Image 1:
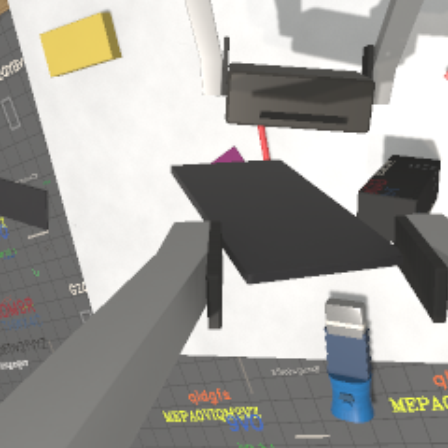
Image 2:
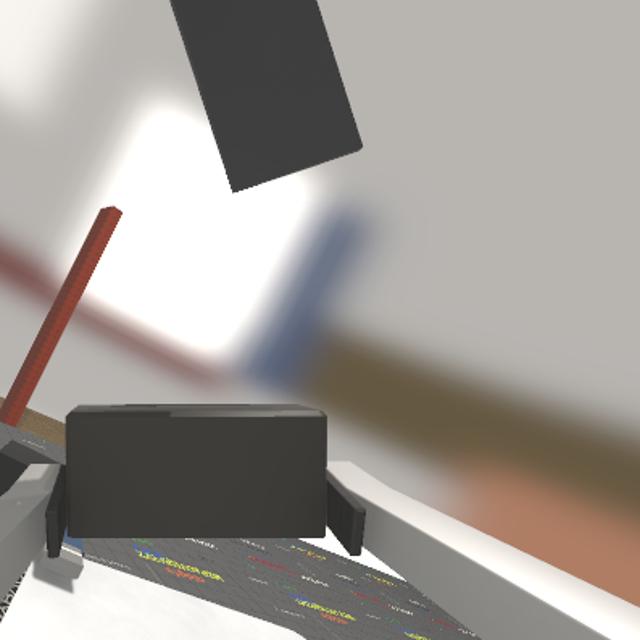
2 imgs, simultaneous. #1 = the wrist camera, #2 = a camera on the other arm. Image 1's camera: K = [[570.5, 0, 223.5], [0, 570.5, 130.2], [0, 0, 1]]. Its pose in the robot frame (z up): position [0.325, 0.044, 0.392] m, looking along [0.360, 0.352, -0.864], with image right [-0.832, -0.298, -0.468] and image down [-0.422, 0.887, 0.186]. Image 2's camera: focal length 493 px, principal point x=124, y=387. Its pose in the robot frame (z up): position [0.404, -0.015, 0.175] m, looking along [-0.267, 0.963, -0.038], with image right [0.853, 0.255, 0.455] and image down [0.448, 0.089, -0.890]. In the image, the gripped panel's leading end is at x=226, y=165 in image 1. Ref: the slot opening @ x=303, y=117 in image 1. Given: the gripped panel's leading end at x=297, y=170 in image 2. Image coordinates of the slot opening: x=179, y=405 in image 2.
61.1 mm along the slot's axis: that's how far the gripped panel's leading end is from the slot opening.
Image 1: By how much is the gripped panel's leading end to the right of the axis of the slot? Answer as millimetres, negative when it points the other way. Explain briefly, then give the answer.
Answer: Leading end at x=226, y=165, slot at x=303, y=117
Gap along the axis ≈ 61.1 mm
Pushed straight in, it lands at x=227, y=122
Its miss has a component of 76.6 px to the left
Scale that way ≈ 2.42 px/mm
Offset = 76.6 / 2.42 = 31.7 mm
=> -31.7
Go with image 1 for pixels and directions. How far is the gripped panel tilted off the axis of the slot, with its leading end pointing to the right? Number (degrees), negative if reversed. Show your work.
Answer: Leading end at x=226, y=165
50 mm back along its center line: x=294, y=232
If it were straight, that would be at x=225, y=230
The difference has a component of 68.9 px to the right
At about 4.42 px/mm, that's 68.9 / 4.42 = 15.6 mm
Its rear end leans asin(15.6 / 50) = 18° that way, so its leading end points to the left
=> -18
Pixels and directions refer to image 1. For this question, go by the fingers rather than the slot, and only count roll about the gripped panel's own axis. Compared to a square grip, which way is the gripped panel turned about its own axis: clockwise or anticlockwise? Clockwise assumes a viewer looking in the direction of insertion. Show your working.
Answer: Across its leading end, its midline runs from x=170, y=168 to x=279, y=162
Square in the fingers, that would run from x=170, y=173 to x=279, y=157
So it's rolled about 5° clockwise
=> clockwise
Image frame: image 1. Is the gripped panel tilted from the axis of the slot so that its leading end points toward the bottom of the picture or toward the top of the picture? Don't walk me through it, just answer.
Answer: up
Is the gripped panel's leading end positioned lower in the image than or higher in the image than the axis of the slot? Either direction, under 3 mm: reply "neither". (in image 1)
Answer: neither
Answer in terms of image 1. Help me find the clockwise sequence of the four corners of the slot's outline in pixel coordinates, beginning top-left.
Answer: x=260, y=110, x=348, y=116, x=347, y=124, x=259, y=118
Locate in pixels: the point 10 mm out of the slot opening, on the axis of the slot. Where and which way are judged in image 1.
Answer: x=307, y=122
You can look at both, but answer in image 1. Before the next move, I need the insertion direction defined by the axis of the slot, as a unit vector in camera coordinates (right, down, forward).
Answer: [0.01, -0.23, 0.97]
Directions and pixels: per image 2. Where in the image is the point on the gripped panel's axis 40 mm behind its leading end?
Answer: x=249, y=23
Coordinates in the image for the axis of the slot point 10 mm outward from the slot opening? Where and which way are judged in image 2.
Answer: x=179, y=367
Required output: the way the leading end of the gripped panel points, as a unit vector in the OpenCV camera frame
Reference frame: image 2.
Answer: [0.32, 0.95, 0.03]
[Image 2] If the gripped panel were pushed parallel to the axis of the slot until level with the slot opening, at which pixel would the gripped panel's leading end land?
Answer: x=295, y=403
